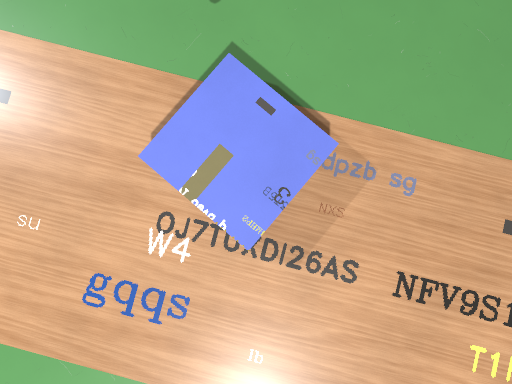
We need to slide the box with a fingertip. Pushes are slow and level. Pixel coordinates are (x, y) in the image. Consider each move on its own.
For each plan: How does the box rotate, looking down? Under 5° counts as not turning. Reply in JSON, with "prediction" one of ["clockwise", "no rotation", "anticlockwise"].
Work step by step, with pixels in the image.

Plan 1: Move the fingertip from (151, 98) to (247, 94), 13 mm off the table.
Center of mass: (239, 153)
Looking along the push, its line passes 40 mm left of the center of mass.
Pushing on the left turns it clockwise.
Answer: {"prediction": "clockwise"}

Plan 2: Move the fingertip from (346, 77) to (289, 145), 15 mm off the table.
Center of mass: (239, 153)
Looking along the push, its line passes 22 mm left of the center of mass.
Pushing on the left turns it clockwise.
Answer: {"prediction": "clockwise"}
